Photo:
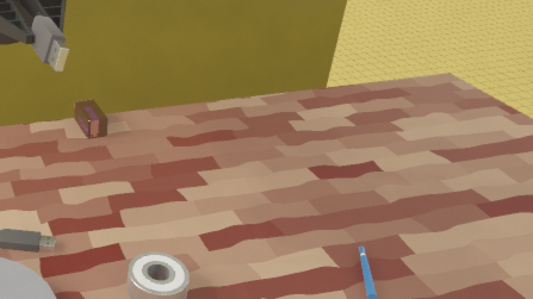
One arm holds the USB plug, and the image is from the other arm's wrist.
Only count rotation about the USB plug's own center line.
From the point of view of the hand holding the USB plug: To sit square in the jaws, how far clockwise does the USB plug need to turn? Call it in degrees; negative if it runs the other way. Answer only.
16
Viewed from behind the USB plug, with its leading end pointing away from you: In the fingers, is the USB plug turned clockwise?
no
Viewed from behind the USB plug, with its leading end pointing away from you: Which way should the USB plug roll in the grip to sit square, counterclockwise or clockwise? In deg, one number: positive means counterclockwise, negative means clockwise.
-16
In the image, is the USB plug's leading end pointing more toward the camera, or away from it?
toward
